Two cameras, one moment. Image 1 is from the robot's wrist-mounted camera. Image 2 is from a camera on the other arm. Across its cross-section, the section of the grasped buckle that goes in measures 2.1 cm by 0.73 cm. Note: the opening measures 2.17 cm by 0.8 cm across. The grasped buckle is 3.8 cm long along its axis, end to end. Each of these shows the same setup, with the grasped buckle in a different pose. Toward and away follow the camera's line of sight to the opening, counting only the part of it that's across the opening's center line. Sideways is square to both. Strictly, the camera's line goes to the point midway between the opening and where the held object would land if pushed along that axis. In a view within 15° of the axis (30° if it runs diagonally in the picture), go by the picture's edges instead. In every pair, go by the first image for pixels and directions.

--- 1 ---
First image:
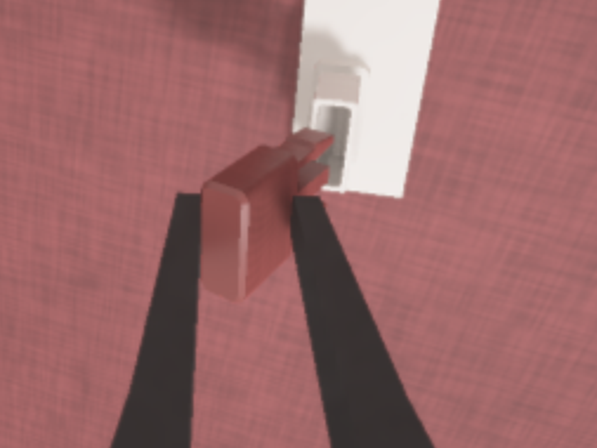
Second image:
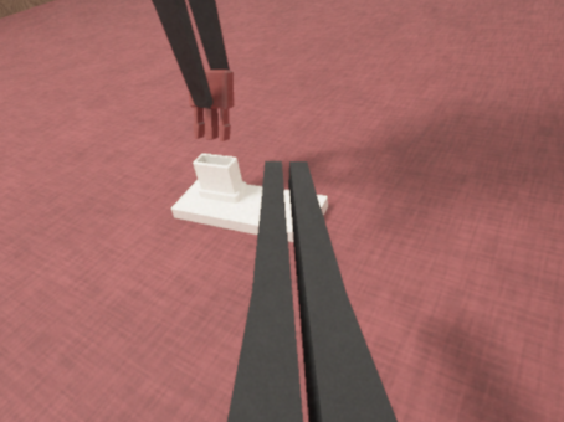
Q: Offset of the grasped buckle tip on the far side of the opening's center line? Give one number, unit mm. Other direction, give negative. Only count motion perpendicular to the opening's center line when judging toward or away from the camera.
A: -0.2
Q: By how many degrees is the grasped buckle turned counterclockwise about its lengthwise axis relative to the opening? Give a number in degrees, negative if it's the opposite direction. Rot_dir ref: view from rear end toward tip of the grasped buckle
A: +1
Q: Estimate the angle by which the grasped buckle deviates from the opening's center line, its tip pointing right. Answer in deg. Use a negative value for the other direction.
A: +21
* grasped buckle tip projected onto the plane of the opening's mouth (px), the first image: (320, 144)
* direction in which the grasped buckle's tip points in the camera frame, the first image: [0.58, -0.39, 0.72]

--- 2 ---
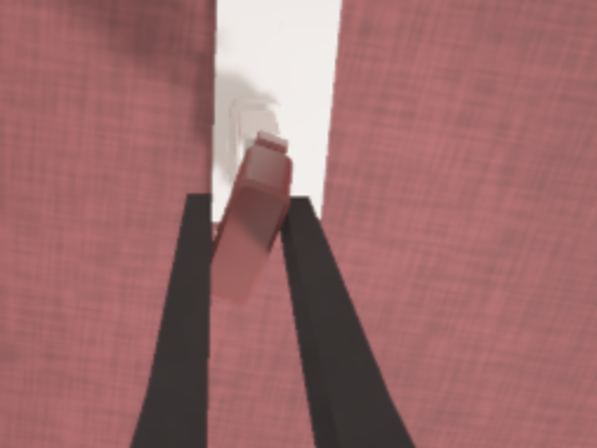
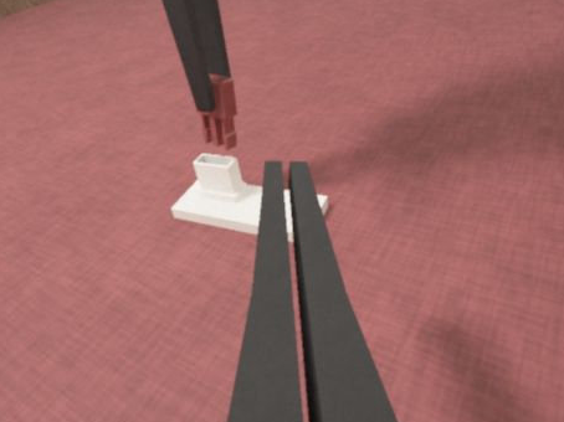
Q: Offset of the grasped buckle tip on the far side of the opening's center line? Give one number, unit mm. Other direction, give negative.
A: -6.7
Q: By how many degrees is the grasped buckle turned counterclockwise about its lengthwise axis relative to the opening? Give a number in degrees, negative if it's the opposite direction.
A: -16
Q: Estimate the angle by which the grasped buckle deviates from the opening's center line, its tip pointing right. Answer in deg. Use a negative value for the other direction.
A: +8
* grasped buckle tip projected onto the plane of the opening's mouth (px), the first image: (257, 154)
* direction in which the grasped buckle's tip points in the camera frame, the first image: [0.17, -0.37, 0.91]

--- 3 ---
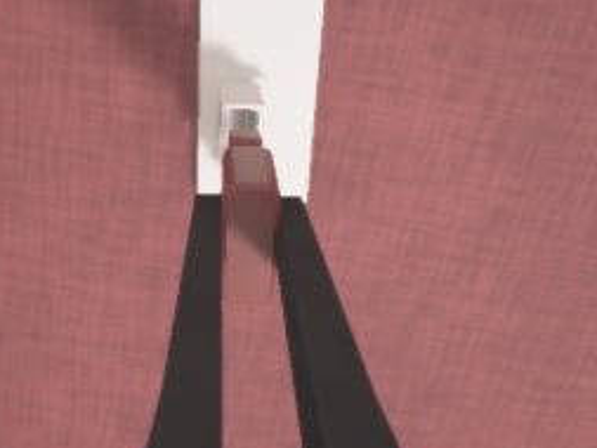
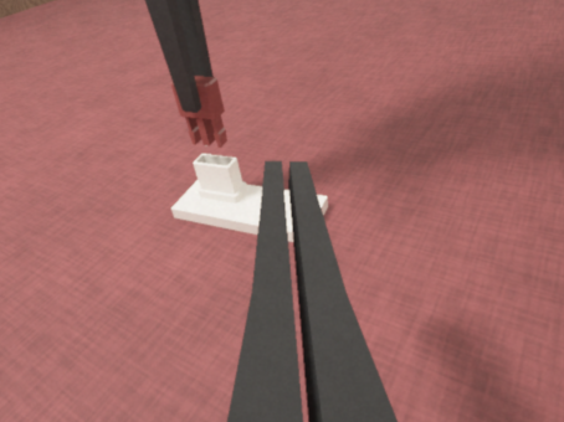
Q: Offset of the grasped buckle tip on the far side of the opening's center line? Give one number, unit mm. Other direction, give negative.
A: 0.0
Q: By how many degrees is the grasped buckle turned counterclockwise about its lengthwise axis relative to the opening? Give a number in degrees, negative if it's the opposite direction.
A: 0
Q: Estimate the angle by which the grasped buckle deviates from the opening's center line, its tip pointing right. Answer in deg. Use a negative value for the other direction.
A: 0
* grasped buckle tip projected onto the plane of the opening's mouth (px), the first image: (241, 150)
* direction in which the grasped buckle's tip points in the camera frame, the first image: [0.03, -0.40, 0.92]

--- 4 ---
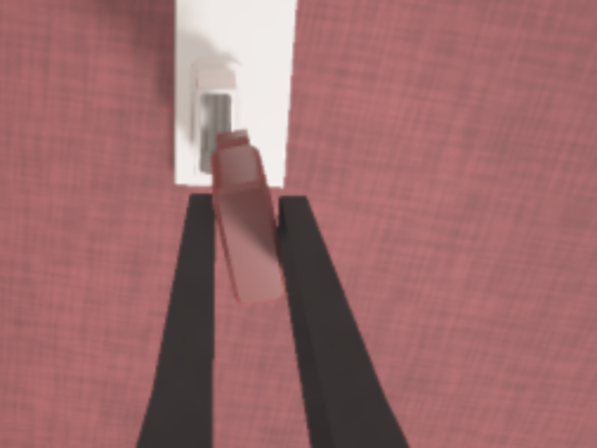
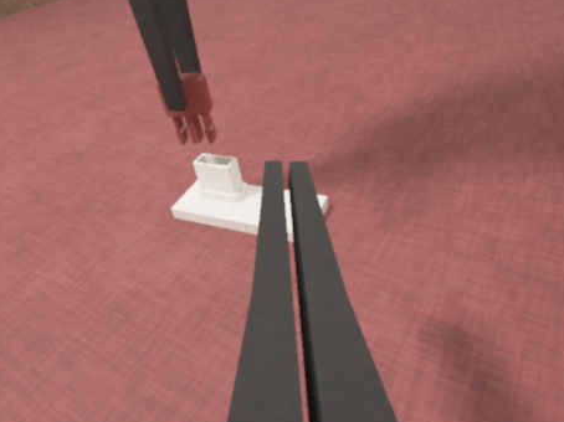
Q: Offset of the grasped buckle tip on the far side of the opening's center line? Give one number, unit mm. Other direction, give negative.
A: +2.9
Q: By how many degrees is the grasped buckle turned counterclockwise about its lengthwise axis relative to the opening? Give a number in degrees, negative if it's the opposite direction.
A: +13
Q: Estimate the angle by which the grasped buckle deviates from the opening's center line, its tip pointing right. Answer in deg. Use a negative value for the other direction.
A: -2
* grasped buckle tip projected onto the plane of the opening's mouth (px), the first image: (237, 144)
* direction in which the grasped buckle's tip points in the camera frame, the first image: [-0.01, -0.39, 0.92]

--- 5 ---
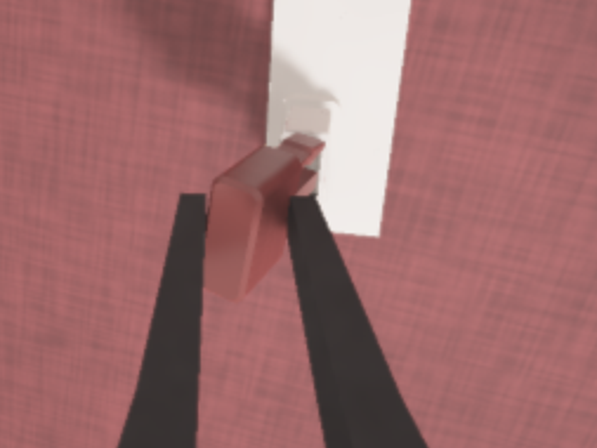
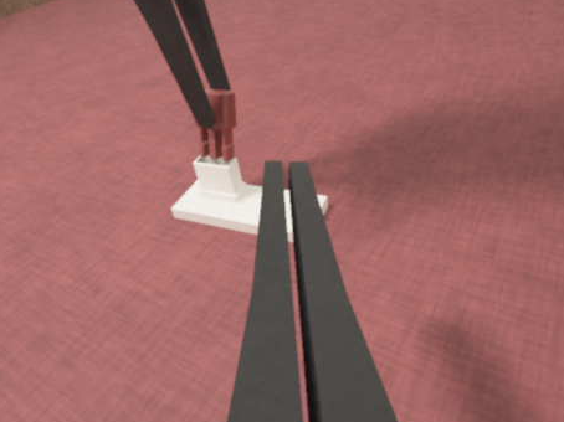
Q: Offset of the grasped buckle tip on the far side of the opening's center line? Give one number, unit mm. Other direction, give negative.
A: -2.4
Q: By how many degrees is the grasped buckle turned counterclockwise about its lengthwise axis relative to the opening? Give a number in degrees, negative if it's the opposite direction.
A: -8
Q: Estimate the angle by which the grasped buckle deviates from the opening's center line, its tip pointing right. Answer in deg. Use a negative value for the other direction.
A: +17
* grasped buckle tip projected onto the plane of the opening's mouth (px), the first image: (303, 171)
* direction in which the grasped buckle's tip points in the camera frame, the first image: [0.49, -0.34, 0.80]

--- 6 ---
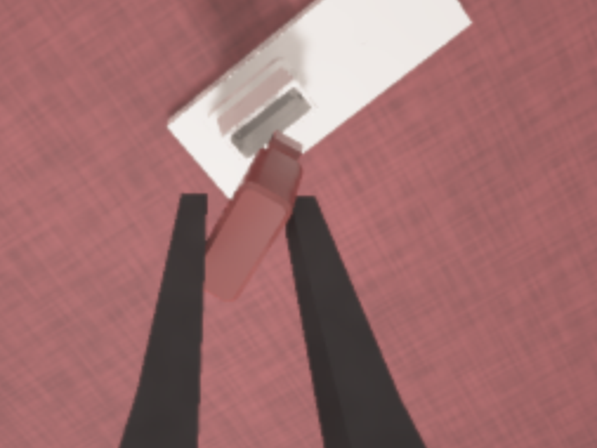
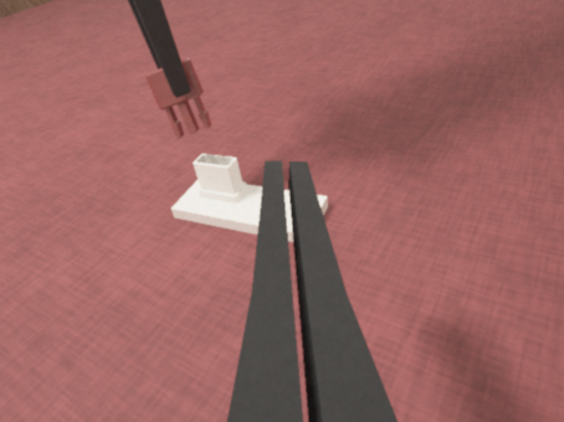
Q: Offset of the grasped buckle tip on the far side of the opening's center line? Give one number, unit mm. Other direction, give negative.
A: +3.7
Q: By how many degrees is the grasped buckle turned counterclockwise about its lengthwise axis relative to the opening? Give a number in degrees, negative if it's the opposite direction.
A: +25
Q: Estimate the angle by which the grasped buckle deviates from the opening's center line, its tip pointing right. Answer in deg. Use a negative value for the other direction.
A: +17
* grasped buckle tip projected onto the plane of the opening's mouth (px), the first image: (258, 146)
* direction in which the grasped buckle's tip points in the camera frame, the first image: [0.25, -0.38, 0.89]
